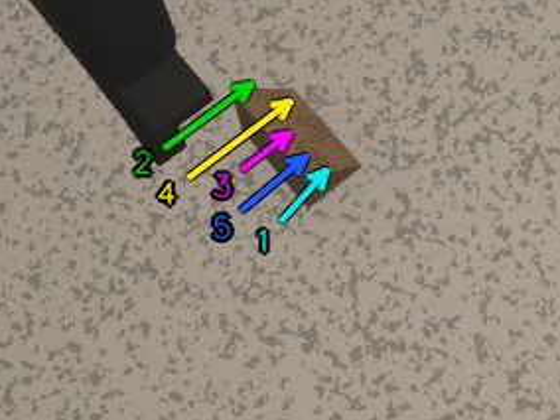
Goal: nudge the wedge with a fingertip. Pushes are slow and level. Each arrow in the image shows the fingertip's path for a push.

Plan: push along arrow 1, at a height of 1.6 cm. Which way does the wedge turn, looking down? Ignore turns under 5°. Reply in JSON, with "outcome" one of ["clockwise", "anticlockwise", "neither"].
{"outcome": "anticlockwise"}
